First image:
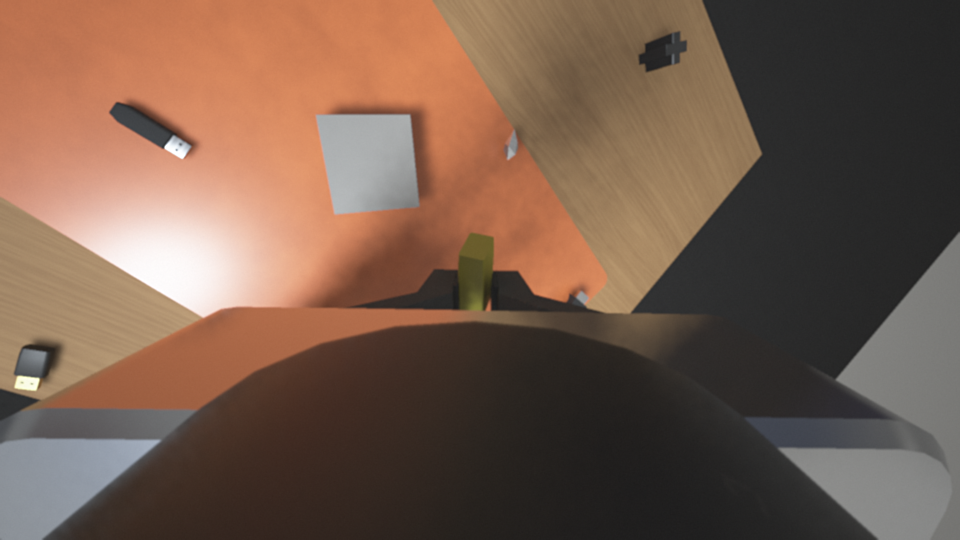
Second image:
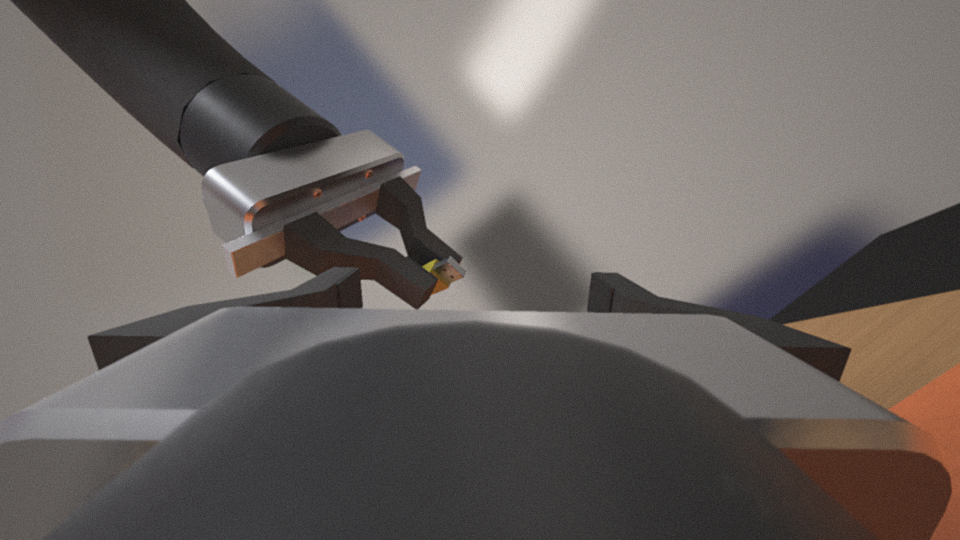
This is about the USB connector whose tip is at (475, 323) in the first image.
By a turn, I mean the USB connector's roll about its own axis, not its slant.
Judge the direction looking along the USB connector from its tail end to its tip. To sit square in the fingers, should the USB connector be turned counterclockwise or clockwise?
counterclockwise
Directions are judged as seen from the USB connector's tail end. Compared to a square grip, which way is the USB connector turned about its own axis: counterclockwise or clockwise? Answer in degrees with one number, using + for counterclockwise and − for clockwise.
-16.6
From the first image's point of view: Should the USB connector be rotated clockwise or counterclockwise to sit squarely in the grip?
counterclockwise
